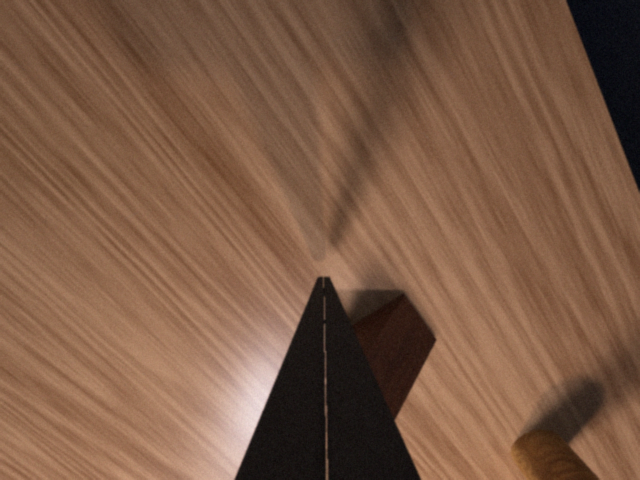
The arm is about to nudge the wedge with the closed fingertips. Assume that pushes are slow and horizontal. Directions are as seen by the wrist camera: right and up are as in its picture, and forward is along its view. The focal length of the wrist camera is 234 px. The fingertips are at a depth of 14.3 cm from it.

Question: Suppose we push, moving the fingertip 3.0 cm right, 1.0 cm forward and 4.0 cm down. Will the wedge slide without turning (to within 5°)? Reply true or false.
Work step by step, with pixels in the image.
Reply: The push goes from (323, 281) to (369, 339).
In the image, it goes mostly down.
The center of mass is at (382, 355).
The push's line passes through the center of mass.
Pushing down, through the center of mass, slides it with almost no turn.
Answer: true

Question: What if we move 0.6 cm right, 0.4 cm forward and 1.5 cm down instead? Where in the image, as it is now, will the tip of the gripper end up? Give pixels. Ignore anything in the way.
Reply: (332, 304)

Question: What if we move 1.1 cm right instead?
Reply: (342, 281)

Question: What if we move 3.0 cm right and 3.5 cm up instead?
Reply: (373, 223)
